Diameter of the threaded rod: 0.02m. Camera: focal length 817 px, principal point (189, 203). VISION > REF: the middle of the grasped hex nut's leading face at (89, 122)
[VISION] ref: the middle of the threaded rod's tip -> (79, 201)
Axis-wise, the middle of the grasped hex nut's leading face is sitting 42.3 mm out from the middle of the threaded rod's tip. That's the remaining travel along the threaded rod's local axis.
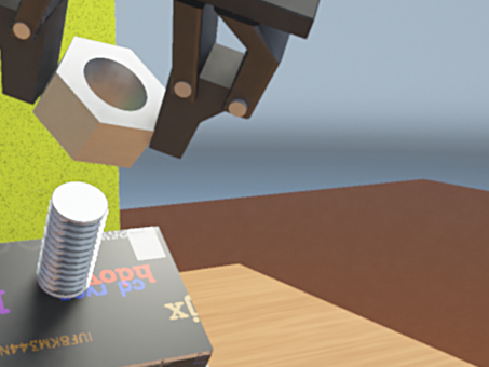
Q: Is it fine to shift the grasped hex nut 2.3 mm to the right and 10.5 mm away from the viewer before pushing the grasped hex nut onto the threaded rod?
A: No. Tilt the grasped hex nut's tail end 17 degrees to the left and 3 degrees away from the viewer, pivoting on its leading end. Then make that move, and guide it straight on.
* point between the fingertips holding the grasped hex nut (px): (101, 108)
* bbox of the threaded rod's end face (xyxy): [53, 182, 106, 220]
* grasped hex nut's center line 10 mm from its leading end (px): (104, 100)
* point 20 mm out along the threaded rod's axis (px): (89, 157)
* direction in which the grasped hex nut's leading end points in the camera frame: [-0.52, 0.58, 0.63]
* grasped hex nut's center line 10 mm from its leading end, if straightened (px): (95, 95)
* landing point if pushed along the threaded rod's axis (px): (68, 221)
